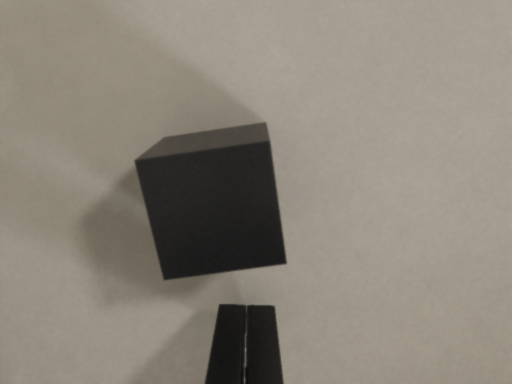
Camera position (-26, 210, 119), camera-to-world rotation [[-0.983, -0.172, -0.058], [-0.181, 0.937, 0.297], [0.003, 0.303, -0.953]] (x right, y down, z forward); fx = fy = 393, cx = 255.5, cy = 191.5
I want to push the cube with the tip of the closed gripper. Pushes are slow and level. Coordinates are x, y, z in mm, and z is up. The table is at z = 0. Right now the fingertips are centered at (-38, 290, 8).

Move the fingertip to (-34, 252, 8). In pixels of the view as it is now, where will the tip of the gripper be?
(256, 217)

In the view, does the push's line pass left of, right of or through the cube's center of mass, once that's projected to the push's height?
Right of it

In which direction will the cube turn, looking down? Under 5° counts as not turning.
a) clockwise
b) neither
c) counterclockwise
c
